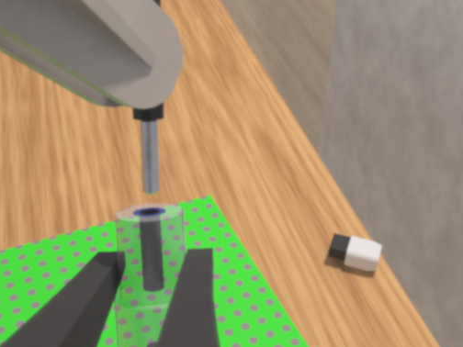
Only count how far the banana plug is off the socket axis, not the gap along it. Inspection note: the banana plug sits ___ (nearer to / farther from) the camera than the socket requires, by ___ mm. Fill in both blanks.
Farther from, 9.9 mm
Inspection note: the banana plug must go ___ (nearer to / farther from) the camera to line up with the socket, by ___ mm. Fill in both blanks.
Nearer to, 9.9 mm
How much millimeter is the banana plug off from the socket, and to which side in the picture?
0.6 mm to the right
